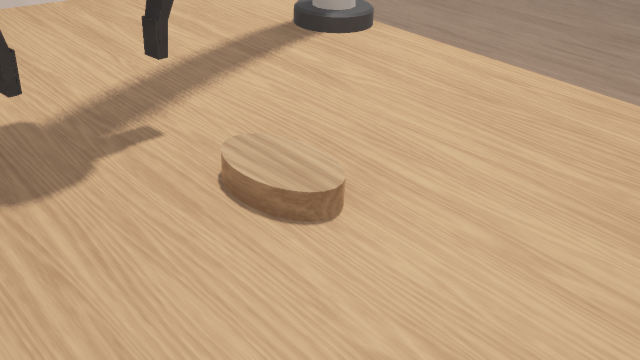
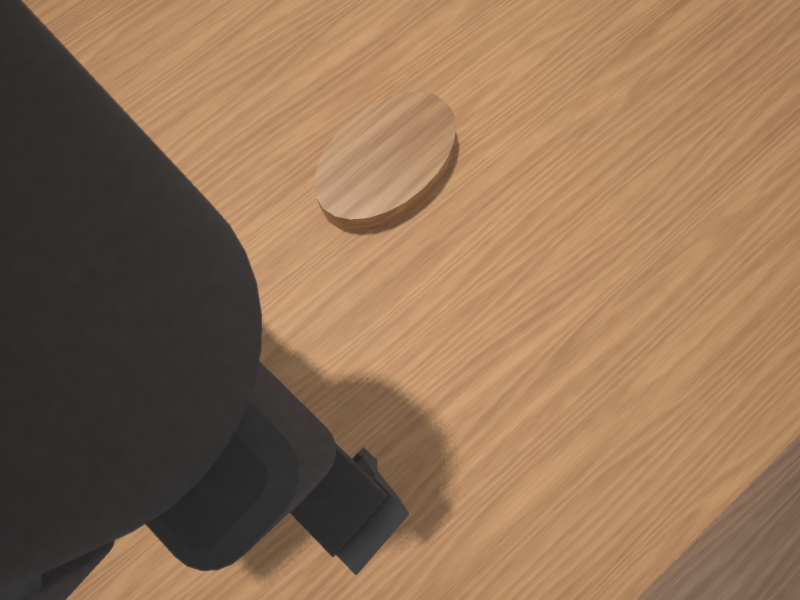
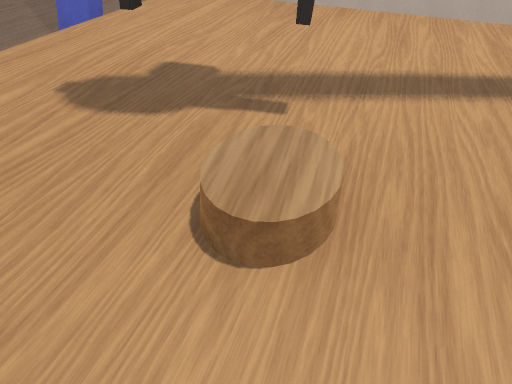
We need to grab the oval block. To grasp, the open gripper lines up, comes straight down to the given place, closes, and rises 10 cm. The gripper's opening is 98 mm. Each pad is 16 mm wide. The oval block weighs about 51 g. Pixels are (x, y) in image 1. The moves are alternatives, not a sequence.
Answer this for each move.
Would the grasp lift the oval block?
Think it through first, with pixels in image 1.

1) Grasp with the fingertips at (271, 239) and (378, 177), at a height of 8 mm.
Way in: clear.
The fingers overlap it by 12 mm from their tips.
They only catch its edge, so the first finger pushes it aside.
Answer: No

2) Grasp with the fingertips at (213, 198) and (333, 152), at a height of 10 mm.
Way in: clear.
The fingers overlap it by 10 mm from their tips.
Width at the pads: 58 mm
Once gripped, the pads press on it head-on.
Weight: about 51 g
Center of mass: (281, 174), 2 mm horizontally from the middle of where it's gripped
The pads can hold that.
Answer: Yes

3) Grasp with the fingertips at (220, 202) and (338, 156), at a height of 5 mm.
Way in: clear.
The fingers overlap it by 15 mm from their tips.
Width at the pads: 58 mm
Once gripped, the pads press on it head-on.
Weight: about 51 g
Center of mass: (281, 174), 3 mm horizontally from the middle of where it's gripped
The pads can hold that.
Answer: Yes

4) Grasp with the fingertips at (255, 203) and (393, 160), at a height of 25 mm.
Way in: clear.
Between the pads: nothing. They close 5 mm short of it.
Answer: No

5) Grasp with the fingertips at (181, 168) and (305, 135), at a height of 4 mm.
Way in: clear.
The fingers overlap it by 15 mm from their tips.
They meet a corner or a slope.
That's too steep for friction to hold.
Answer: No
